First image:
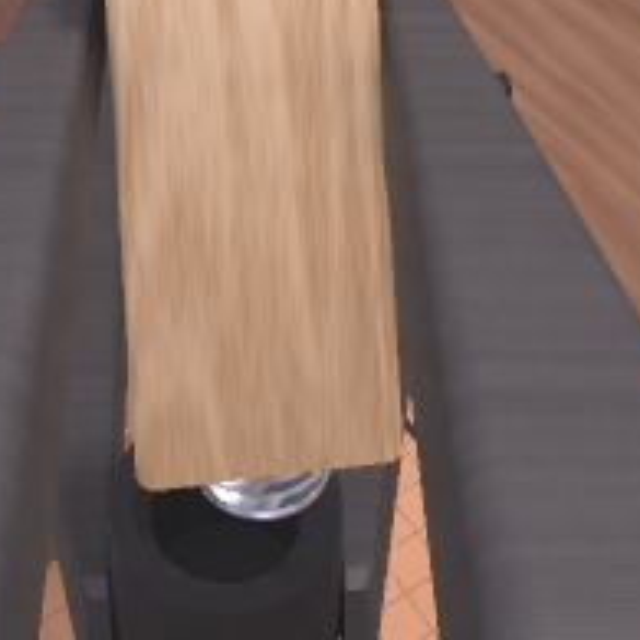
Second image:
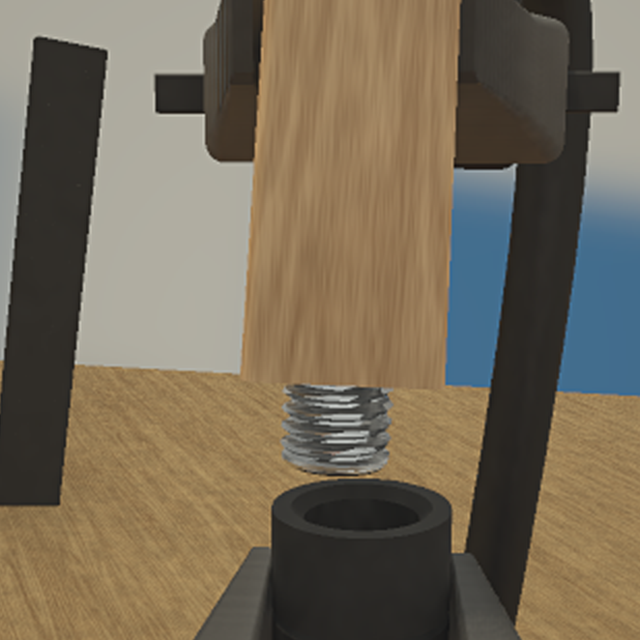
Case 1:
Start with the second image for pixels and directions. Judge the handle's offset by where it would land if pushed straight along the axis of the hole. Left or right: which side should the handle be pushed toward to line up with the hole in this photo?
right
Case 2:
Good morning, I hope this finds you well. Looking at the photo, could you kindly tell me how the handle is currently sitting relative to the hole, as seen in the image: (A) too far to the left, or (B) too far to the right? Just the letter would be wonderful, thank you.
A
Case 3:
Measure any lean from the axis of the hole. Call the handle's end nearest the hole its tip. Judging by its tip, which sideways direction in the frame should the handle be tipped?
Right
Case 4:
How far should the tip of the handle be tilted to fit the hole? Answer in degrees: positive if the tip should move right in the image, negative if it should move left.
+3°
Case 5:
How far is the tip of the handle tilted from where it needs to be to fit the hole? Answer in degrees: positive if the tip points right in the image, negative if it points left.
-3°
